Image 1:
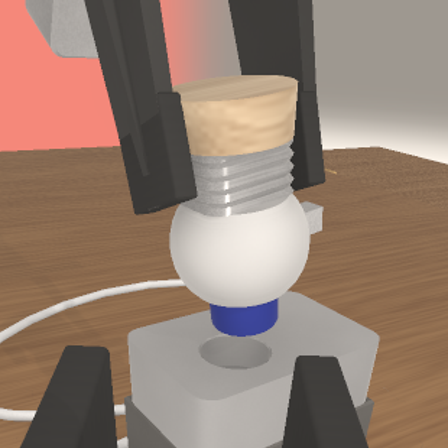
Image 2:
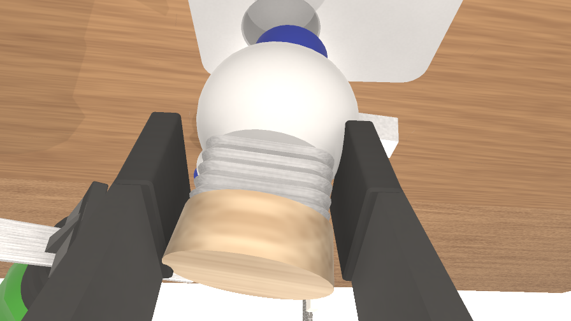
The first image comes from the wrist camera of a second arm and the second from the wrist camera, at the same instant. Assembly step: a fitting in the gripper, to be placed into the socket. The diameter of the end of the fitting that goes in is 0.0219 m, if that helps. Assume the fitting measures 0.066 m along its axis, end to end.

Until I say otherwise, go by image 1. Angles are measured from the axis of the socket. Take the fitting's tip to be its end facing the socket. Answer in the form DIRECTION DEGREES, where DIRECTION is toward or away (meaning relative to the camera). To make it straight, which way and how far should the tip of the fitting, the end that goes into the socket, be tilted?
toward 5
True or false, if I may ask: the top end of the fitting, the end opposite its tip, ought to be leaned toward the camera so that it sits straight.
False
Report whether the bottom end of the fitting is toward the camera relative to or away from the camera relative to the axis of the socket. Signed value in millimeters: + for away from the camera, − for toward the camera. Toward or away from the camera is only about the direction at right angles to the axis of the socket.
2
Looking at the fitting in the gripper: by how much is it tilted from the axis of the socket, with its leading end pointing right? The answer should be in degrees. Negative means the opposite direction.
7
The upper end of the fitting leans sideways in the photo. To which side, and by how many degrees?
Left, 7°
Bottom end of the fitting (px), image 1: (244, 319)
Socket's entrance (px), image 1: (235, 350)
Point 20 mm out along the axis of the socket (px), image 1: (238, 294)
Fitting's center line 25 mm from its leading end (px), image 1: (239, 246)
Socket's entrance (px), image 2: (280, 30)
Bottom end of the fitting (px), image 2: (291, 54)
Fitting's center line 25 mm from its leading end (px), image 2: (278, 119)
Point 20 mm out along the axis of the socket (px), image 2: (280, 76)
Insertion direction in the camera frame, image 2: [0.00, -0.86, 0.52]
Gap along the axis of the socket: 11 mm
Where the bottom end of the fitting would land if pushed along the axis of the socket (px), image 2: (290, 31)
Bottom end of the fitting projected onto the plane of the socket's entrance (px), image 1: (243, 348)
